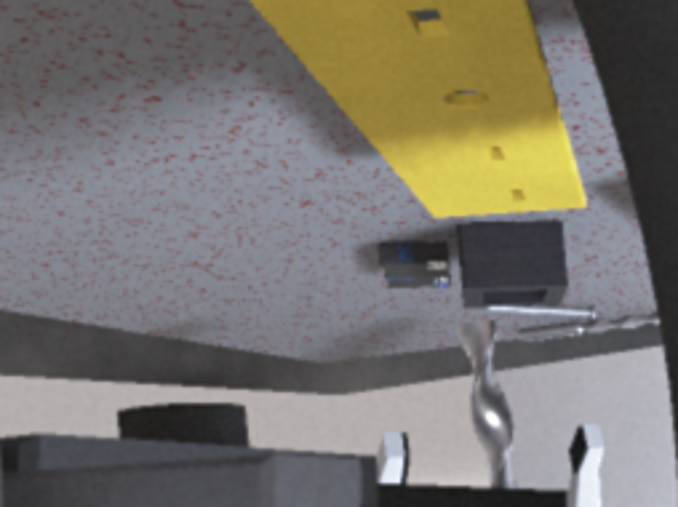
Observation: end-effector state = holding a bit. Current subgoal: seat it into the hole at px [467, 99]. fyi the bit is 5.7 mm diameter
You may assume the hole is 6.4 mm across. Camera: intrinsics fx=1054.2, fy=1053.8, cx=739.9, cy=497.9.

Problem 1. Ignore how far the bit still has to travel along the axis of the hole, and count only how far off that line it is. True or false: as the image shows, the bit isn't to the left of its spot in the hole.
False
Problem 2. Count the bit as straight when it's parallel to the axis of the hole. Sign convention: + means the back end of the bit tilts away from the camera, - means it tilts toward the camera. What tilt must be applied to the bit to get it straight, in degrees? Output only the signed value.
-4
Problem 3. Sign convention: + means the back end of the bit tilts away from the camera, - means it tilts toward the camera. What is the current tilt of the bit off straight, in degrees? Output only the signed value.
+4
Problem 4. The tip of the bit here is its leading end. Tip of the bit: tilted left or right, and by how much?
Left by 5°
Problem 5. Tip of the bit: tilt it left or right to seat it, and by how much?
Right by 5°
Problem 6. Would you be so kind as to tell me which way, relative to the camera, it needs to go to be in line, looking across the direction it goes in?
Away from the camera
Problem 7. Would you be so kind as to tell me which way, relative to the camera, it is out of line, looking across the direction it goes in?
Toward the camera
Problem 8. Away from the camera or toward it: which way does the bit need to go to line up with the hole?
away
